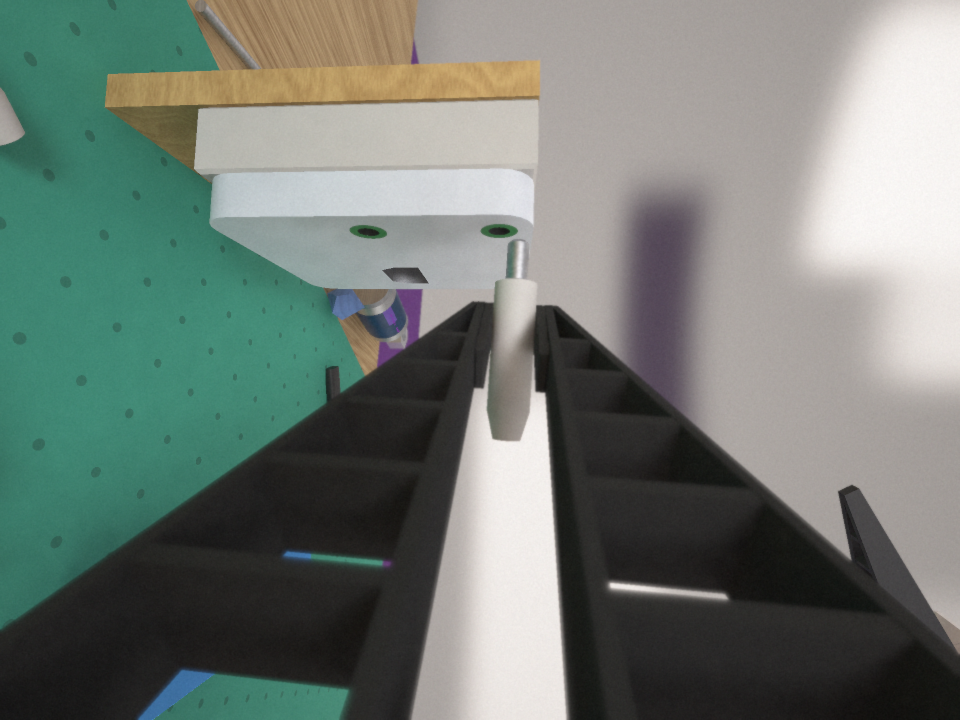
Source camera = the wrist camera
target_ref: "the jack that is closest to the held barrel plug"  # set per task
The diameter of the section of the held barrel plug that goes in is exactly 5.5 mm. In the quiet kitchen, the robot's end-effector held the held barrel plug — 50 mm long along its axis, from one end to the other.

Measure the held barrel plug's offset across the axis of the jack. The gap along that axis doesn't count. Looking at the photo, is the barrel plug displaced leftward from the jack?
No
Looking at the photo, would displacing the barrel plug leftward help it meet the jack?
Yes
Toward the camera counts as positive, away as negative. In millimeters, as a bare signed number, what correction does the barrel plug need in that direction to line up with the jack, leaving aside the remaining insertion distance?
-9.4
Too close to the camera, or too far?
Too close.
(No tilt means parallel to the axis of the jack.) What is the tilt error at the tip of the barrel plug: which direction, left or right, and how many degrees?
Right, 3°
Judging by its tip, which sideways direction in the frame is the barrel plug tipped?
Right
